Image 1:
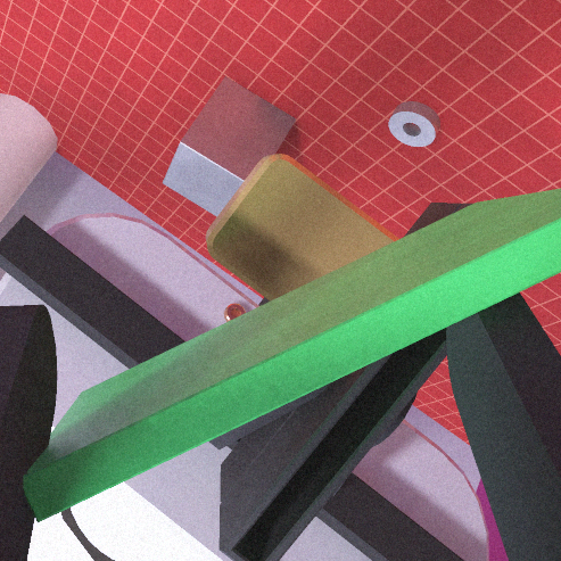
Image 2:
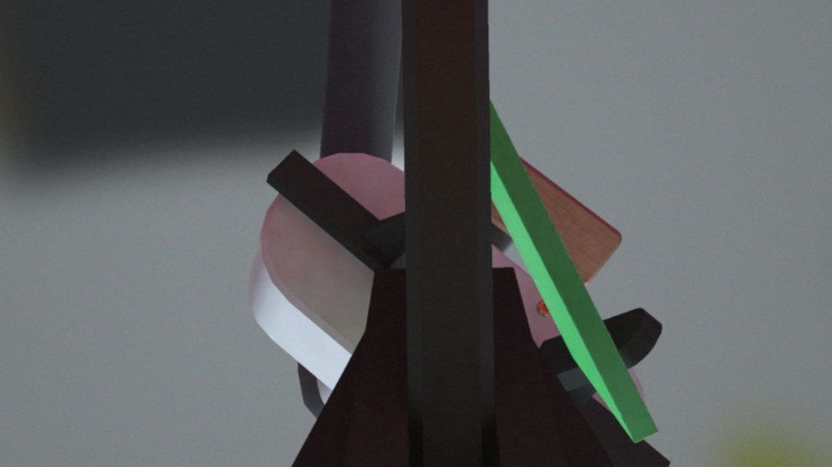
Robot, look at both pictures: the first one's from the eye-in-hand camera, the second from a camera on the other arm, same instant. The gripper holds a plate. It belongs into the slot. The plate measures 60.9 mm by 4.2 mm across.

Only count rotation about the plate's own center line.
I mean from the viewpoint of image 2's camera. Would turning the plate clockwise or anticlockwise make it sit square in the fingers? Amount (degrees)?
anticlockwise, 23 degrees

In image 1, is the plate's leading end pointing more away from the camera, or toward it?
away

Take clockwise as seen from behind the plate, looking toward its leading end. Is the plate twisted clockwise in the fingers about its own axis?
no

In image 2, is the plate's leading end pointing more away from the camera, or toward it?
toward

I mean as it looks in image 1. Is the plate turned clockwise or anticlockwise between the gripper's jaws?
anticlockwise
